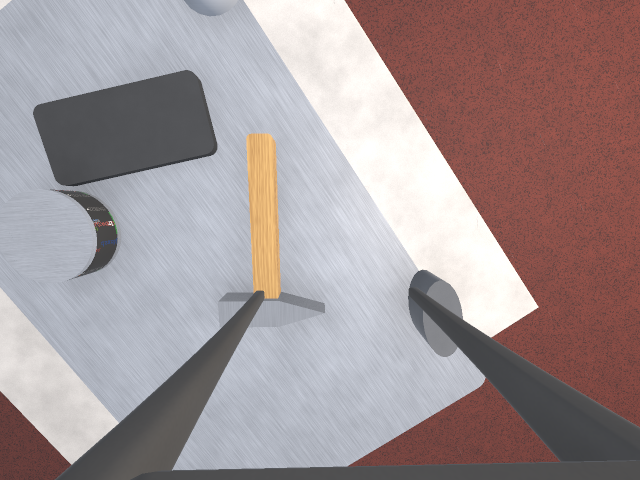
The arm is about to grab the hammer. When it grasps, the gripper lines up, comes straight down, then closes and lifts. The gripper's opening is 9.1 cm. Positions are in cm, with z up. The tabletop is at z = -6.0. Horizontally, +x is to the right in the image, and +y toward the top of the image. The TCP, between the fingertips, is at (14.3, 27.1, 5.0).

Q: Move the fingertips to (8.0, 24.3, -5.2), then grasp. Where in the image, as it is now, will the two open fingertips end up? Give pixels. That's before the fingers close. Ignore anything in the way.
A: (223, 288) and (312, 286)

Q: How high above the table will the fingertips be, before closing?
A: 0.8 cm

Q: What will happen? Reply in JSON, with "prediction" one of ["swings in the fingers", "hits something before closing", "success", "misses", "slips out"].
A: {"prediction": "success"}
